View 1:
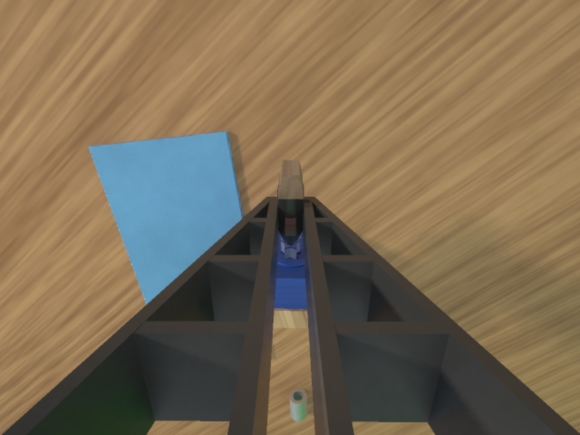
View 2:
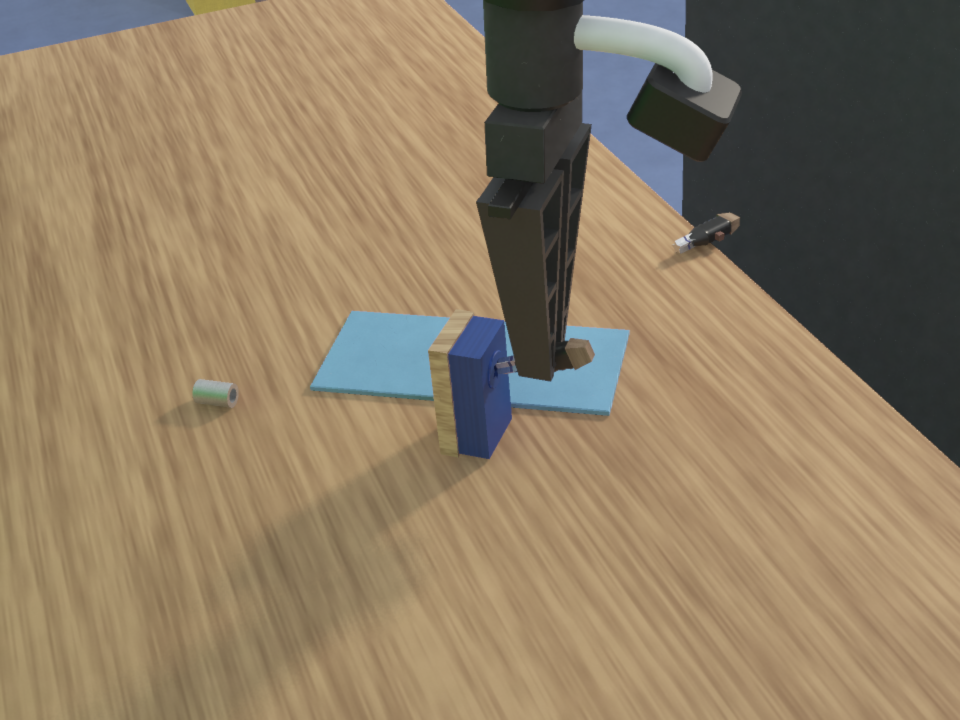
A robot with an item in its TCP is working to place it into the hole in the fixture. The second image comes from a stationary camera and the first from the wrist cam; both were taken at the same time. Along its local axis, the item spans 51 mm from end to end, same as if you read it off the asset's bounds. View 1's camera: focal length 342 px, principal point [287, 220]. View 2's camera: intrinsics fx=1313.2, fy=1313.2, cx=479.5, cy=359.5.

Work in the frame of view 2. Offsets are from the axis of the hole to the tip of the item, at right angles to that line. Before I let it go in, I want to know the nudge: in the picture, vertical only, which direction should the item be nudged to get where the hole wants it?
Down
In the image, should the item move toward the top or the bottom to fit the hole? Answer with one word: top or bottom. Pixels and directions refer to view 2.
bottom
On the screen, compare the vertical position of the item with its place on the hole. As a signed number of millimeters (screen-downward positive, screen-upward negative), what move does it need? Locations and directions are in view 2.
+1.5 mm
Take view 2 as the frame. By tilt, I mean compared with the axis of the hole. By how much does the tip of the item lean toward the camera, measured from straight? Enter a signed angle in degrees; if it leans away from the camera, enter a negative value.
-12°
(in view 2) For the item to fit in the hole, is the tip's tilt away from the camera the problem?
Yes
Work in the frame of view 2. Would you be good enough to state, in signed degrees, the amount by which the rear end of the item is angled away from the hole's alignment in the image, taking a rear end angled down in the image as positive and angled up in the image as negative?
-17°
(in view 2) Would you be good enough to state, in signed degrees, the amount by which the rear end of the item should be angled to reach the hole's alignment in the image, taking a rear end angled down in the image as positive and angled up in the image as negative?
+17°
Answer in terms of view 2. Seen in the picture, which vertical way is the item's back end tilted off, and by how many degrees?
Up, 17°
